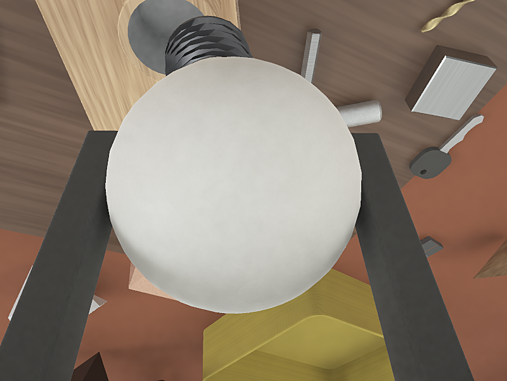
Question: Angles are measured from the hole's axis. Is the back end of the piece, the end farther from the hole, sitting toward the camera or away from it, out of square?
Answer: Toward the camera
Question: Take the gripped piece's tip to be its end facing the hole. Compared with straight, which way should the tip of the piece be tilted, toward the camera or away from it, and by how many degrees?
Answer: Toward the camera, 2°
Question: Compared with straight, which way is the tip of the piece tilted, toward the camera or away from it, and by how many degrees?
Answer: Away from the camera, 2°
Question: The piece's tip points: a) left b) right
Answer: a
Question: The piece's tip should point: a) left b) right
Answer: b
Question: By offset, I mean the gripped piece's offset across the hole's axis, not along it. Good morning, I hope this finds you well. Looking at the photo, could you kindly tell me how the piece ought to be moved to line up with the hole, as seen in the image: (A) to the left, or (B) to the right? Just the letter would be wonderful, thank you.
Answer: A
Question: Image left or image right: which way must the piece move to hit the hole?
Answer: Image left
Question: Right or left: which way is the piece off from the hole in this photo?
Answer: It's off to the right.
